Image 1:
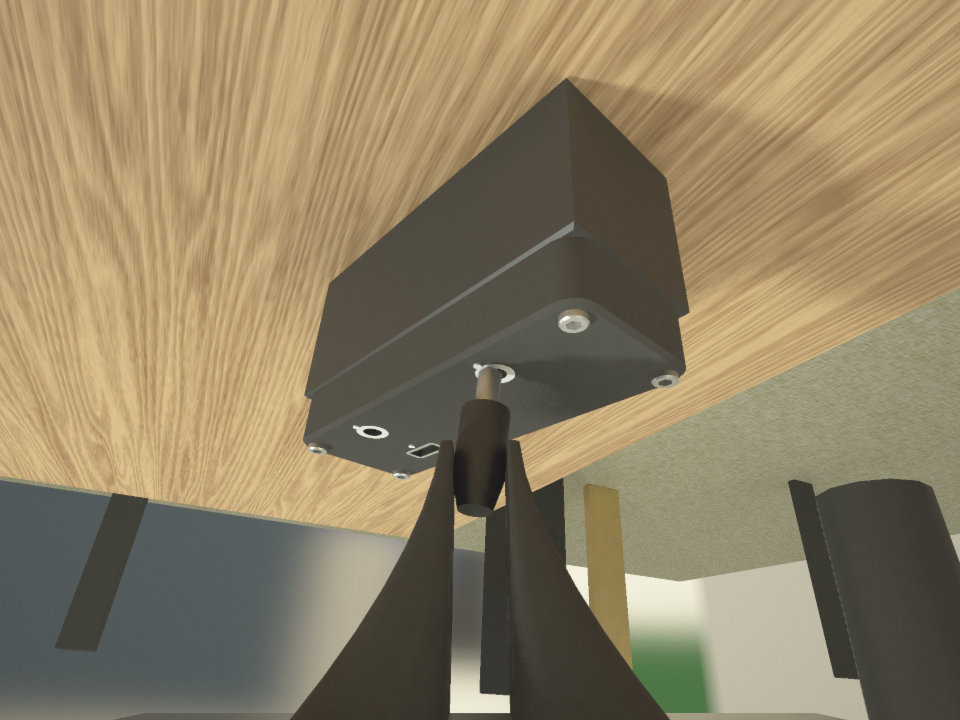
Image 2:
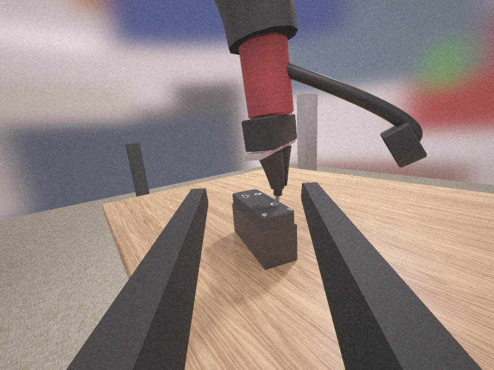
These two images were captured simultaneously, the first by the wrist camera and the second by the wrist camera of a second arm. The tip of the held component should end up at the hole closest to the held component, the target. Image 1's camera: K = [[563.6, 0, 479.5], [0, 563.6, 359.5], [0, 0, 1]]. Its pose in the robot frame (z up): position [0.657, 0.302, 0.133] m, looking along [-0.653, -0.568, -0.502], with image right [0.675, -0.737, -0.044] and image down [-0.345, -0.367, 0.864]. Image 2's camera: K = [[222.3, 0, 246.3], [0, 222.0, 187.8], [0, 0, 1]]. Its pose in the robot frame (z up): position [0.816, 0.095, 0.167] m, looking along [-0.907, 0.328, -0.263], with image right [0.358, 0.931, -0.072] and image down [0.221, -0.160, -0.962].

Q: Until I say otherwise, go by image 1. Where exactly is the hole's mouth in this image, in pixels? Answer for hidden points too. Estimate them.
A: [495, 373]

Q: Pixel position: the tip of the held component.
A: [490, 371]

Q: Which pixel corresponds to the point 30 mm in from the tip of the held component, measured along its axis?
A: [476, 492]

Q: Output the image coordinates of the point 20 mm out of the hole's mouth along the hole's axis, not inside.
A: [492, 452]

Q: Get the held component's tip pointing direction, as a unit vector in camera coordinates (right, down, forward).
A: [0.10, -0.81, 0.57]

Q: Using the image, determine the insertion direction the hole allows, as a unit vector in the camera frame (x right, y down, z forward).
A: [0.04, -0.86, 0.50]

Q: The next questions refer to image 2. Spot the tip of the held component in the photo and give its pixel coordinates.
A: [277, 203]

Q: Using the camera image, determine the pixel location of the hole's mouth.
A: [274, 204]

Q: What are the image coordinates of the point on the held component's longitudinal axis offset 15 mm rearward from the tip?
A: [277, 192]

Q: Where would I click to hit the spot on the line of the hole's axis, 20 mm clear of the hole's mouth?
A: [273, 189]

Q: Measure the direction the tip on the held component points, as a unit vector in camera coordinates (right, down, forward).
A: [-0.03, 0.97, 0.25]

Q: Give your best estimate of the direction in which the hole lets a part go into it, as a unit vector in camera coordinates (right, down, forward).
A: [0.07, 0.96, 0.26]

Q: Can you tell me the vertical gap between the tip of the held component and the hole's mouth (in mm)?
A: 1 mm

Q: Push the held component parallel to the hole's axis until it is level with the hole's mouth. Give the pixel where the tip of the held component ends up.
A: [277, 203]

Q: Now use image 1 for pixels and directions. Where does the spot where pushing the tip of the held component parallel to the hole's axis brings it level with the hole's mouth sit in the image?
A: [490, 366]

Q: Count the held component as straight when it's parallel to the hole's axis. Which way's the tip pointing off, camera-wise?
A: Away from the camera.

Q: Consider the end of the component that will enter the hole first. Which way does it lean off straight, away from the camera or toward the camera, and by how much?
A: Away from the camera, 5°

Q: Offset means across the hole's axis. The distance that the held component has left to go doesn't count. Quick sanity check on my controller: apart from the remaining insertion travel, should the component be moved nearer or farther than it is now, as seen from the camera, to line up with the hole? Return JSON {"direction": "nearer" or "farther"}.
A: {"direction": "farther"}

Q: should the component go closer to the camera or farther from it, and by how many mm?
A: farther from the camera, 3 mm
